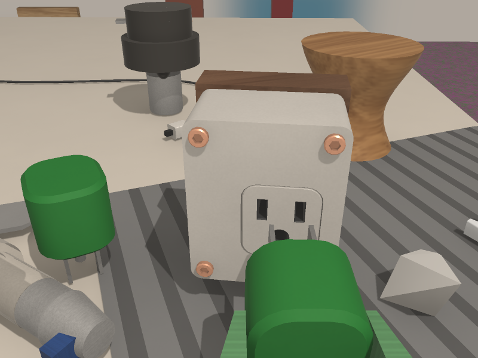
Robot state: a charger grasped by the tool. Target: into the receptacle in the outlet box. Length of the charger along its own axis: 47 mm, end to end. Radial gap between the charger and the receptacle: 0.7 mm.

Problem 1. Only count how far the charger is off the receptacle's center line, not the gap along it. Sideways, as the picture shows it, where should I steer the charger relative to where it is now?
Further left
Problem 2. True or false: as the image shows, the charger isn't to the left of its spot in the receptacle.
True
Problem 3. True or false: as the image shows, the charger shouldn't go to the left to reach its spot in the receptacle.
False
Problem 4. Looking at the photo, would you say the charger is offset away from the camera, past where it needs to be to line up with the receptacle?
Yes
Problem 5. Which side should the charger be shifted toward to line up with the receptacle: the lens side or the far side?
the lens side
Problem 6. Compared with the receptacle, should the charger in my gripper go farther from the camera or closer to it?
It should go closer to the camera.
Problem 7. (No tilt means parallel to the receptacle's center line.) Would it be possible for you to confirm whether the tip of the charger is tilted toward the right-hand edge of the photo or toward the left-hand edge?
It is tilted toward the left-hand edge.
